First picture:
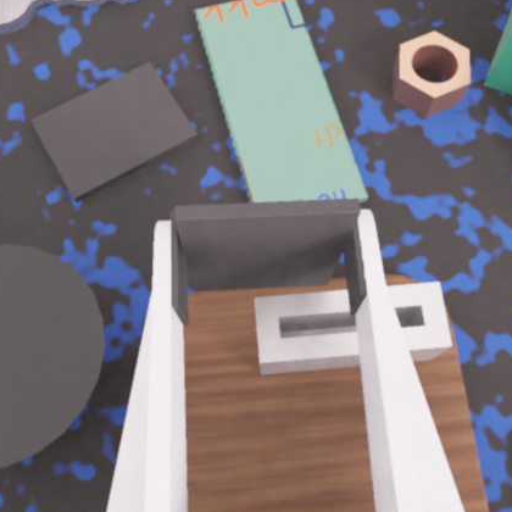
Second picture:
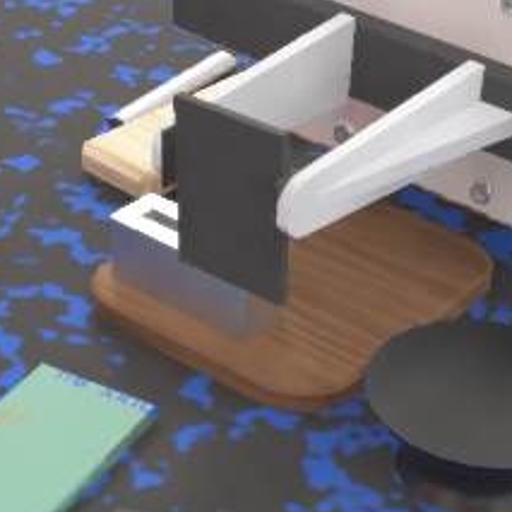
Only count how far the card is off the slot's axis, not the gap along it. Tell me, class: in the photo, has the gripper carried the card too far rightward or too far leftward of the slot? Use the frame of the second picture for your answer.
It has carried it too far rightward.

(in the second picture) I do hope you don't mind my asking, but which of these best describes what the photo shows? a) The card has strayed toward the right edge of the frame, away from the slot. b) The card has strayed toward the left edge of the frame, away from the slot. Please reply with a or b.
a

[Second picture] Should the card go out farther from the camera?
Yes

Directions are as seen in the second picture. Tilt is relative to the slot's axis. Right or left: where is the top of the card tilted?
left

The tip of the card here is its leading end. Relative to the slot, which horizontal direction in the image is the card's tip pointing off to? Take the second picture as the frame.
Right

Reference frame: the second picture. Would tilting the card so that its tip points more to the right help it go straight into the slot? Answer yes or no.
no
